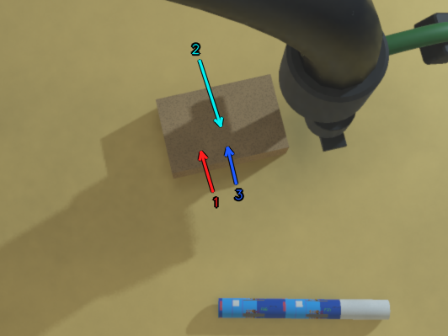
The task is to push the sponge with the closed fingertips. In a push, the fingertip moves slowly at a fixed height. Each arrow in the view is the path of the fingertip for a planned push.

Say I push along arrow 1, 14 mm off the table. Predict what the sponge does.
It slides, and turns clockwise by about 15° (seen from above).
